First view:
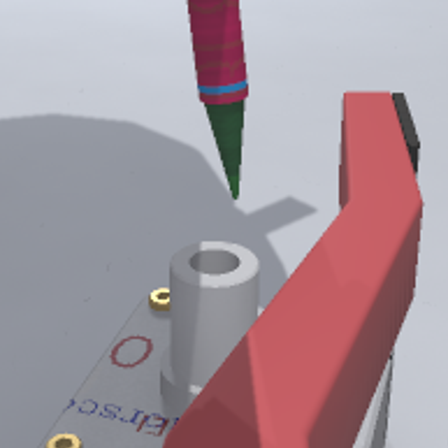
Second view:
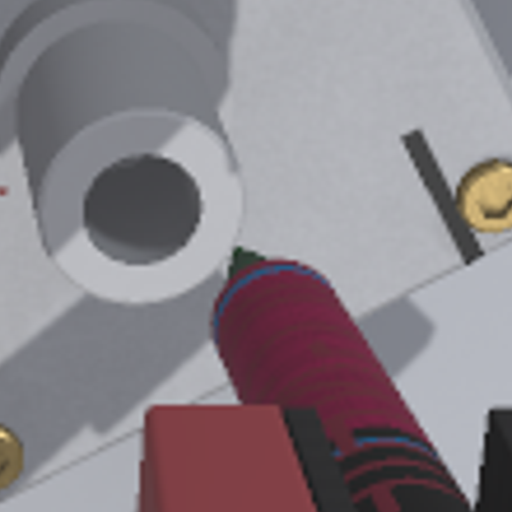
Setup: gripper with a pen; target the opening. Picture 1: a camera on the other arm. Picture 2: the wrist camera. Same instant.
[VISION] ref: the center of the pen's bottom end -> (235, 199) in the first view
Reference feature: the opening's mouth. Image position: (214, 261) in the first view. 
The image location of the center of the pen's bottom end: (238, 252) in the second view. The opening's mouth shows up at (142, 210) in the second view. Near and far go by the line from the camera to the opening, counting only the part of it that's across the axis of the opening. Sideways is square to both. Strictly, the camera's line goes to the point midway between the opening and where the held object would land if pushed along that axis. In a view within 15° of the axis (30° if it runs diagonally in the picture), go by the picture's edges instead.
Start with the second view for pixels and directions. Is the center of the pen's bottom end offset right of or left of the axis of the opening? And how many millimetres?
5.6 mm right
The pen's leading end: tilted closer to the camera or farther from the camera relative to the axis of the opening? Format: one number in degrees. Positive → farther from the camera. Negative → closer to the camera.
9
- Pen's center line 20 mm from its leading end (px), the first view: (223, 89)
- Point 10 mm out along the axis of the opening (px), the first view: (215, 210)
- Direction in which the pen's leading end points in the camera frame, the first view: [0.11, 0.95, 0.29]
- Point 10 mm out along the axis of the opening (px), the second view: (158, 262)
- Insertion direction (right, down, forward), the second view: [0.00, -0.47, 0.88]
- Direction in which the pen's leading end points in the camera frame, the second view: [0.03, -0.33, 0.94]
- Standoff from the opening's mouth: 10.1 mm
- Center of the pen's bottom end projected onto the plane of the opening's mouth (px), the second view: (218, 200)
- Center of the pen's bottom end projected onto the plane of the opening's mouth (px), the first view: (234, 249)
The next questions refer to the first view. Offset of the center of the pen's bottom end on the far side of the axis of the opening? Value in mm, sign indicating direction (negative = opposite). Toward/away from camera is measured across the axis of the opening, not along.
4.5
